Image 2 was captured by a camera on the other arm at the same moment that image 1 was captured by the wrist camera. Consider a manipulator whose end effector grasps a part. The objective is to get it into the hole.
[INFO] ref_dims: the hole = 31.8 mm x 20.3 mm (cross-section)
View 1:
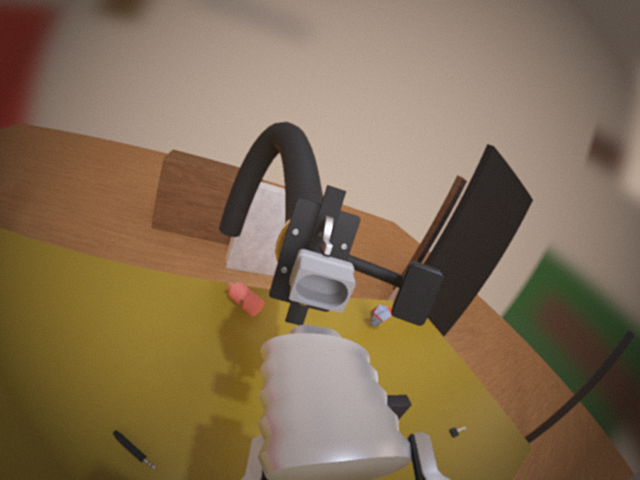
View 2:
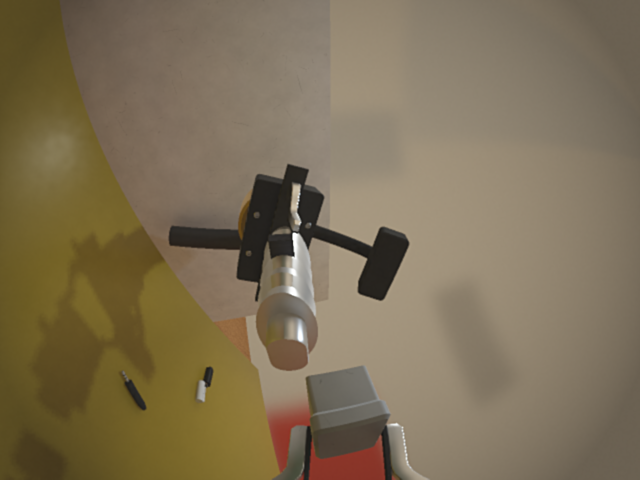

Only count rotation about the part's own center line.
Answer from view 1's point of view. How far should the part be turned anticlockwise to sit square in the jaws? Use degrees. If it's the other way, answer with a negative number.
19
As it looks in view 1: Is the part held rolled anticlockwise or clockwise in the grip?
clockwise
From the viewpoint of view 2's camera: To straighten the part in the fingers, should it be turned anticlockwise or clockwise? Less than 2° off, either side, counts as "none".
clockwise
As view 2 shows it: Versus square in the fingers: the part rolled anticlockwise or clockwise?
anticlockwise
